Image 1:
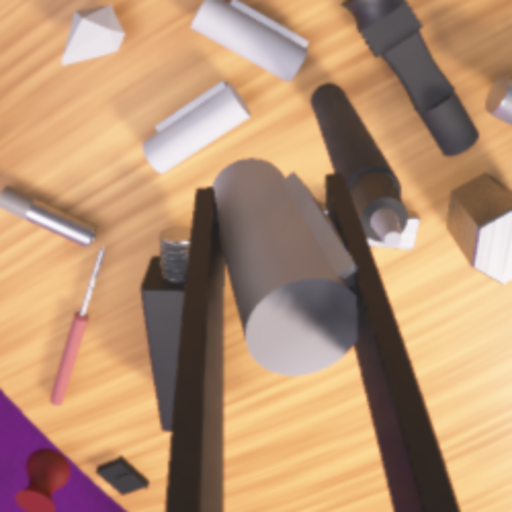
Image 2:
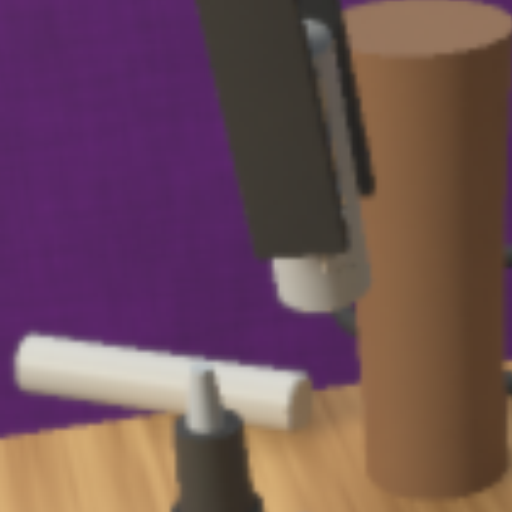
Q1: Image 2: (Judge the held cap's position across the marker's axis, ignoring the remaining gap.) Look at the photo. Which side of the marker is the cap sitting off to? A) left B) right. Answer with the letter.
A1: B

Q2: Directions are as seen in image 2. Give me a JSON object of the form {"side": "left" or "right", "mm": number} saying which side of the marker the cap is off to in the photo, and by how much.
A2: {"side": "right", "mm": 19.7}

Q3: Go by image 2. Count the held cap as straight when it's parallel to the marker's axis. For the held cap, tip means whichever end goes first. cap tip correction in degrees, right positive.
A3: -5

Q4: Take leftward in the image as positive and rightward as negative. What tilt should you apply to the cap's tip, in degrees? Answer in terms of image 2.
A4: 5°

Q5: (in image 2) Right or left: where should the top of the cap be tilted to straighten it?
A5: right

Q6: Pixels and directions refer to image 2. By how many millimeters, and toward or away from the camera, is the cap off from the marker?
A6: 22.1 mm away from the camera.

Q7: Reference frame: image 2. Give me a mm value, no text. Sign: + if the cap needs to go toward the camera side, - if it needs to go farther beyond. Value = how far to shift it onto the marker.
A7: 22.1

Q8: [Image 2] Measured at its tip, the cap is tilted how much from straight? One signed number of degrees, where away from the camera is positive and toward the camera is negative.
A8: +9°
